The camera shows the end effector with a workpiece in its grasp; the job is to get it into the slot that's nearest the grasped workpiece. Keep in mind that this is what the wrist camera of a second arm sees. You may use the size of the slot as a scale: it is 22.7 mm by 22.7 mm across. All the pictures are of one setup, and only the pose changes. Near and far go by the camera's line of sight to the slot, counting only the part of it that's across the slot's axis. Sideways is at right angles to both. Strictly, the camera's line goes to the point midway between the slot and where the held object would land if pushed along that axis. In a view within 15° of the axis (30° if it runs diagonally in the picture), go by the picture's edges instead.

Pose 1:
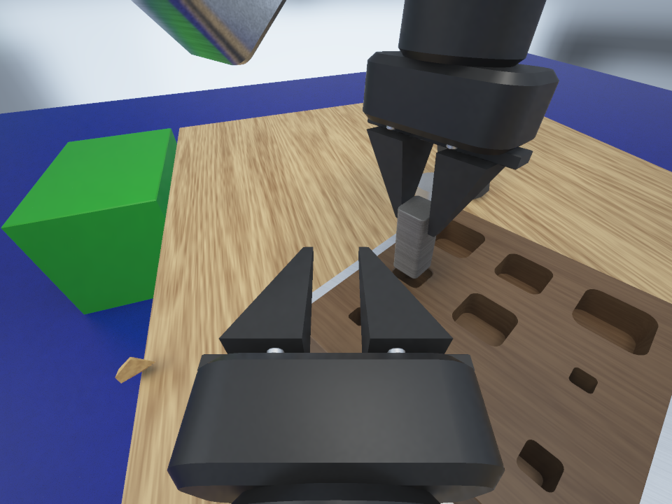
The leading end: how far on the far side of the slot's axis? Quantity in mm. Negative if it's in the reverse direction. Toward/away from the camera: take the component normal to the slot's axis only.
-4

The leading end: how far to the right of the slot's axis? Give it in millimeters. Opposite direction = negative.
-1

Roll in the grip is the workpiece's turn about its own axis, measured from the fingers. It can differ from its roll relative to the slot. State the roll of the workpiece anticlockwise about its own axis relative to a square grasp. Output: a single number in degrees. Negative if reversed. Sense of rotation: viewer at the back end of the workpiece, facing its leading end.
0
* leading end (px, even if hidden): (412, 265)

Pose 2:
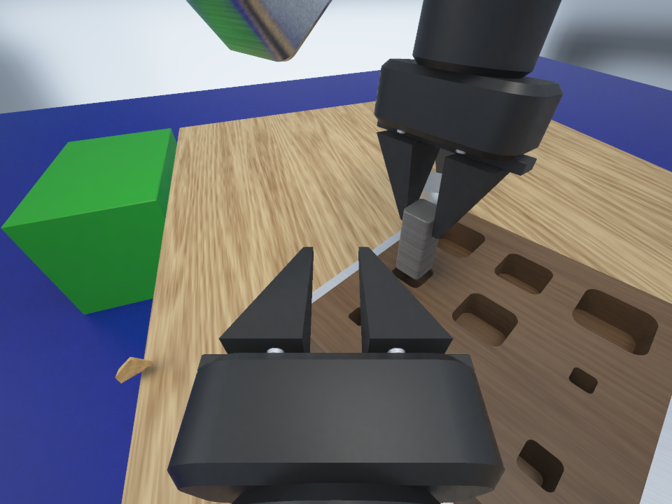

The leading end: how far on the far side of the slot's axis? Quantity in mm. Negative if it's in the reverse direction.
0

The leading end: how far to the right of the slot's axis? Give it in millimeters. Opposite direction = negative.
0

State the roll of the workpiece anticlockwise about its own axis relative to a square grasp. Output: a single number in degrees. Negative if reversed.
0
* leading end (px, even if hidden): (413, 266)

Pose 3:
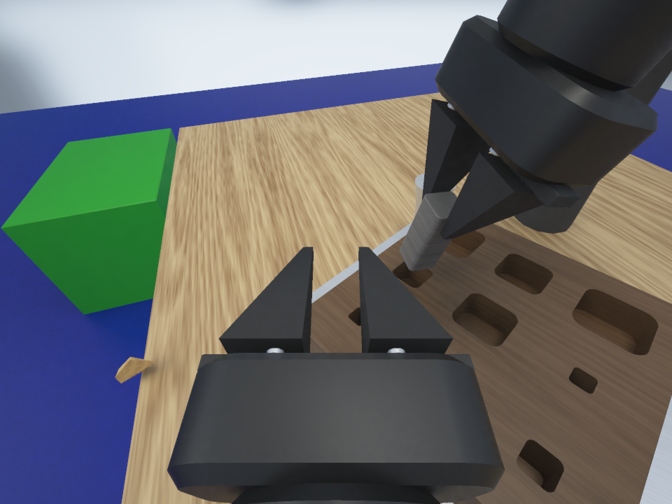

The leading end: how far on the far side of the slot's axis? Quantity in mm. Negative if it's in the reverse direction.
-6

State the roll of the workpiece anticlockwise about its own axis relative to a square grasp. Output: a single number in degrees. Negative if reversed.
0
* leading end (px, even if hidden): (416, 258)

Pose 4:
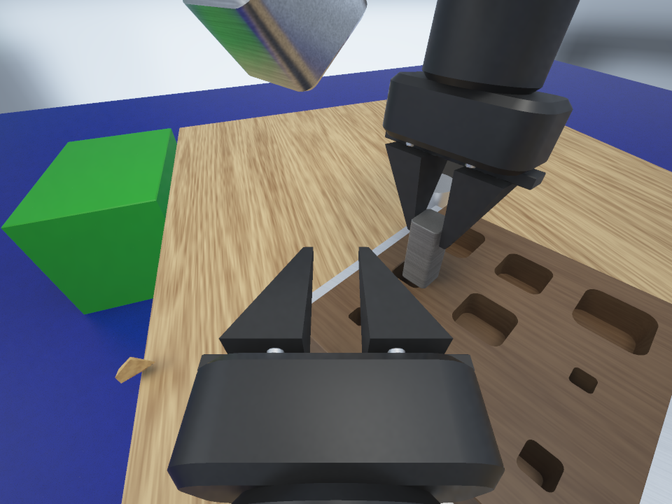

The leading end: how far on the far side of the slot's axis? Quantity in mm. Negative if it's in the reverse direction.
-2

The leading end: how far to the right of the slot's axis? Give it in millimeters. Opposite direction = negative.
6

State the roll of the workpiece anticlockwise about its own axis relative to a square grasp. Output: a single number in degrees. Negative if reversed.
0
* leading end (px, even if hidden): (420, 275)

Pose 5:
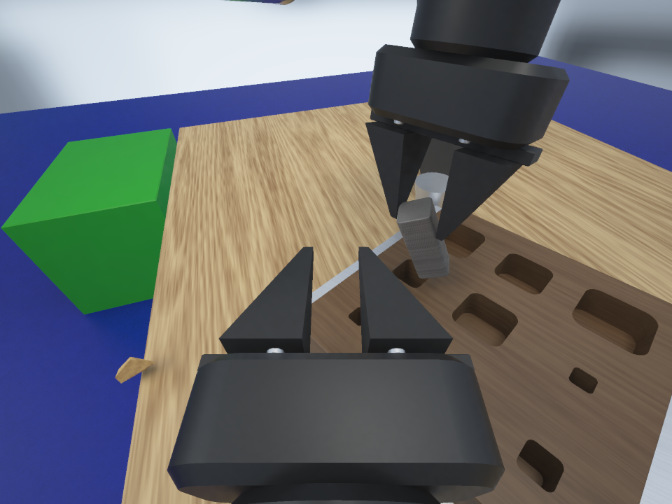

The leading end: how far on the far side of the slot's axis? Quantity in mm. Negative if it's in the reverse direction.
-7

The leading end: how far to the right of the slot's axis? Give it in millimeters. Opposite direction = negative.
13

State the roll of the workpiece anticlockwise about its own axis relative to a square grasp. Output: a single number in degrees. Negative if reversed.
31
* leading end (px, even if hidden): (433, 266)

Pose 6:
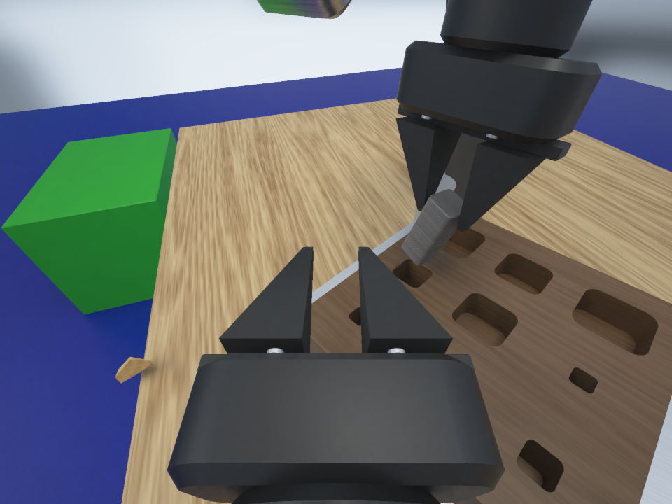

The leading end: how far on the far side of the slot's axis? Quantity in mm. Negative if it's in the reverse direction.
6

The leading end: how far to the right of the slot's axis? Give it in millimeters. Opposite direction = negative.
1

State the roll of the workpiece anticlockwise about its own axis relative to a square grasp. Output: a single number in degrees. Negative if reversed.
-10
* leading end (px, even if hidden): (418, 251)
